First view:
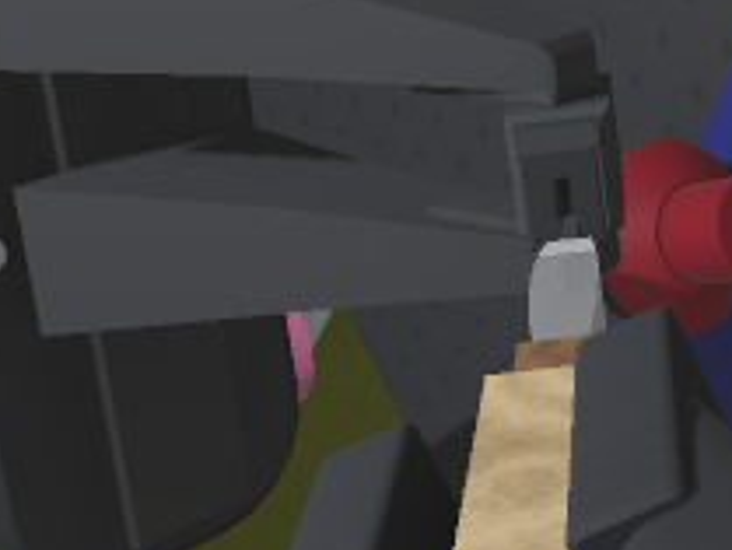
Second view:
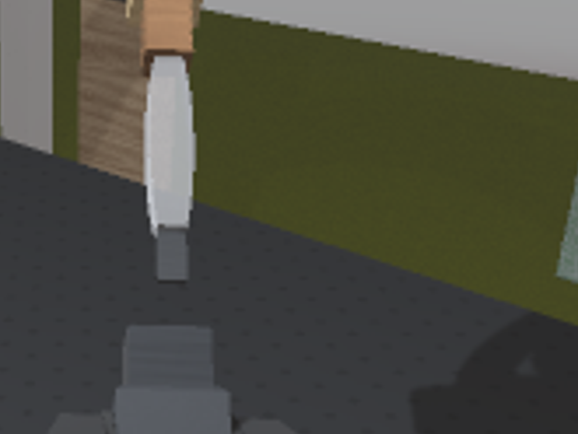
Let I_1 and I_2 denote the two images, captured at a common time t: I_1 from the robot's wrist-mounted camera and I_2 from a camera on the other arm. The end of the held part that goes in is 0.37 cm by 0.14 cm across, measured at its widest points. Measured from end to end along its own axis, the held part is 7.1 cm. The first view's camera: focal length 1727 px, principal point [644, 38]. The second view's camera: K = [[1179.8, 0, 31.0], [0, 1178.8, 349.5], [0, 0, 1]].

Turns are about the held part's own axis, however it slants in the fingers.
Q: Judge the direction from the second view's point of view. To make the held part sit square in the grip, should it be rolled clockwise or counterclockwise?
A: clockwise
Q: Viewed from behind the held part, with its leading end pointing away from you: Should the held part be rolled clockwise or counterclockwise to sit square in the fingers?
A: counterclockwise
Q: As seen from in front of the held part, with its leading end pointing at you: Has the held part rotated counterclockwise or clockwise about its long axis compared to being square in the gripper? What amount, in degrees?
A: 19 degrees counterclockwise
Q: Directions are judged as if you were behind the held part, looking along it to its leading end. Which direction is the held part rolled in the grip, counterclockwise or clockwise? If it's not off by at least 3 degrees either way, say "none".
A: clockwise
